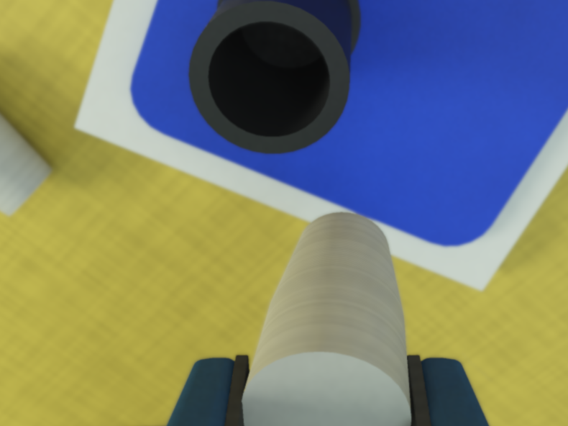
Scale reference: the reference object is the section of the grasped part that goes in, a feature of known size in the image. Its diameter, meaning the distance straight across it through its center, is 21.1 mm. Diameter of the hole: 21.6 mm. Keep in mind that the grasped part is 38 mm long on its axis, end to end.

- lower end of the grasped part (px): (343, 250)
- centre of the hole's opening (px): (269, 81)
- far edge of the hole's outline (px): (262, 136)
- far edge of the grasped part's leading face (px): (337, 286)
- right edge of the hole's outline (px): (329, 90)
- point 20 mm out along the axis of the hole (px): (254, 127)
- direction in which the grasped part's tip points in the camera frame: [0.08, -0.47, 0.88]
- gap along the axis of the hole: 12.9 mm
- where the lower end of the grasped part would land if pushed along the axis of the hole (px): (345, 213)
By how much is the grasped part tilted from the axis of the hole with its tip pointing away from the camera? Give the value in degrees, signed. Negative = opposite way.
-1.3
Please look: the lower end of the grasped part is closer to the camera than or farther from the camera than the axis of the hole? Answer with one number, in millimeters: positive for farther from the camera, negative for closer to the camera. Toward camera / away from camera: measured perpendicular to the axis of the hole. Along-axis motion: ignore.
24.6
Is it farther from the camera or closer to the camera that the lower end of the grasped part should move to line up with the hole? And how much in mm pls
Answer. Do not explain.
closer, 24.6 mm
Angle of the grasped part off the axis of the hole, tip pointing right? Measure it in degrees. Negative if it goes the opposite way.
2.3
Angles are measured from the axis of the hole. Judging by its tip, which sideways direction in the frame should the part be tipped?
Left
